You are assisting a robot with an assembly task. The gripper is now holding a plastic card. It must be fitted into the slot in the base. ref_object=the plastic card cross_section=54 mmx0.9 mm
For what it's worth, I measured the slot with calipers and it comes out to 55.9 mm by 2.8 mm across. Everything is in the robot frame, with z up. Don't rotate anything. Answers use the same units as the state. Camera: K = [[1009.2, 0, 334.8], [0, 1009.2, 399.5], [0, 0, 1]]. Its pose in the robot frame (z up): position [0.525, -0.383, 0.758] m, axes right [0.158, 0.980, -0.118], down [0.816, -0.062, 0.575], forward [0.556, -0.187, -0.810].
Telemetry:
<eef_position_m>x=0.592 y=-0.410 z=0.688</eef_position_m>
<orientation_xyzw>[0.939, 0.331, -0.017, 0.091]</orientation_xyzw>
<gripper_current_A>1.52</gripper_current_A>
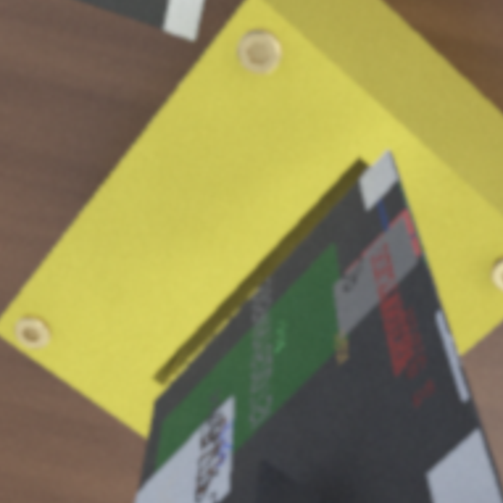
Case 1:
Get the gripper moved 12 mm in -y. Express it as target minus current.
x=0.000 y=-0.012 z=0.000

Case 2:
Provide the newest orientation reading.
[0.939, 0.331, -0.017, 0.091]

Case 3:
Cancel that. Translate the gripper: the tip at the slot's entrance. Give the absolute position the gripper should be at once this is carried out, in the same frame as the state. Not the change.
x=0.597 y=-0.415 z=0.677
